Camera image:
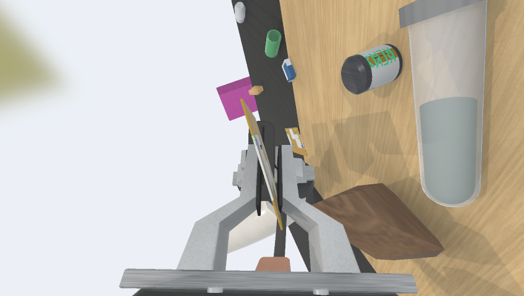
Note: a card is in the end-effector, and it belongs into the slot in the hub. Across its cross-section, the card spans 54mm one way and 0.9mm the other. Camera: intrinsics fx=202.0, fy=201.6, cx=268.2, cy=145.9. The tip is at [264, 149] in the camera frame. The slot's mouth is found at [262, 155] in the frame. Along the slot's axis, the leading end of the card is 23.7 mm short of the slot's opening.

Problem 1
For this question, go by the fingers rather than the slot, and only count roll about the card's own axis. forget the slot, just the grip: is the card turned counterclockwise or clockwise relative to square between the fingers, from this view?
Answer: counterclockwise
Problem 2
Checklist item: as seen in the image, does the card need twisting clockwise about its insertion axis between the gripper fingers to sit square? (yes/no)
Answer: Yes
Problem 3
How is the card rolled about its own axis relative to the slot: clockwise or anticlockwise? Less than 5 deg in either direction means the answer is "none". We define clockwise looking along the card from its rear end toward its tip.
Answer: anticlockwise
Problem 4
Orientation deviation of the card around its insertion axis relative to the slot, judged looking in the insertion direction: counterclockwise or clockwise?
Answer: counterclockwise
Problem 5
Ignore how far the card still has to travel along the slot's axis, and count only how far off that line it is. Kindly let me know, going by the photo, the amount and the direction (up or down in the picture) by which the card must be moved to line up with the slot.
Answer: Down, 7 mm
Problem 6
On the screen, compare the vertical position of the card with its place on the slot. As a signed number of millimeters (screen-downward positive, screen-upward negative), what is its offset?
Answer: -7 mm
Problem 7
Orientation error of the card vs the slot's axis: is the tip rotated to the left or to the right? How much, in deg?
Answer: 0 deg
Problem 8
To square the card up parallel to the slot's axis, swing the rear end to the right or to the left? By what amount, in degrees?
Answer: 0 deg
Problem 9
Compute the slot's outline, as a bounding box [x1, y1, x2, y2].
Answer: [260, 125, 264, 184]
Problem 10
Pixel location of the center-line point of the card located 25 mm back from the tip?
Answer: [264, 152]
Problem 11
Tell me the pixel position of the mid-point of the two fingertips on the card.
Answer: [269, 154]
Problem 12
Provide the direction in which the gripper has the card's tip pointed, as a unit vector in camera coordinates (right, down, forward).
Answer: [-0.01, -0.05, 1.00]
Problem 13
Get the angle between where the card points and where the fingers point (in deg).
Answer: 55 deg
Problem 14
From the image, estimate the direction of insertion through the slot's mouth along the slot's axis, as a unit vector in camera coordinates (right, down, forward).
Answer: [-0.01, -0.05, 1.00]
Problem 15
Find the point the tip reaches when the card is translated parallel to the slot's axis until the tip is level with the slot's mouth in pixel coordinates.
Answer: [265, 148]
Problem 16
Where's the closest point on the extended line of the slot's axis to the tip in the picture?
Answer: [261, 158]
